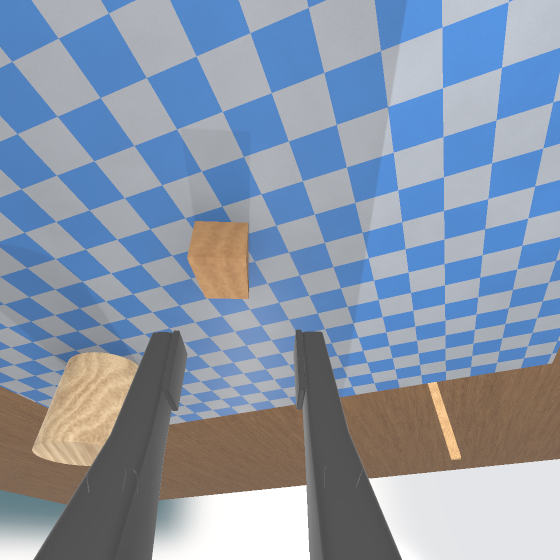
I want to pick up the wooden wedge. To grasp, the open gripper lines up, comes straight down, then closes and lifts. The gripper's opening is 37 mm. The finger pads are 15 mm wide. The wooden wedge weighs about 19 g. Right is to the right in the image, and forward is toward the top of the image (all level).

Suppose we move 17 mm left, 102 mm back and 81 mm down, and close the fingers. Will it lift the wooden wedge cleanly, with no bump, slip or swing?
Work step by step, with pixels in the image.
Open fingertips: (207, 319) and (260, 319)
Their height above the table: 13 mm
Way in: clear.
Between the pads: nothing. They close 29 mm to the side of it.
Answer: No

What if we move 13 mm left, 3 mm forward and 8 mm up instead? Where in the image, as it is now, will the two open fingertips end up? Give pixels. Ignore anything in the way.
(136, 360) and (255, 359)

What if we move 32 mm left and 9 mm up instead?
(79, 368) and (197, 367)

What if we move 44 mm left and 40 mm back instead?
(97, 395) and (186, 394)

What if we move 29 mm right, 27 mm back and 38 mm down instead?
(272, 301) and (351, 301)
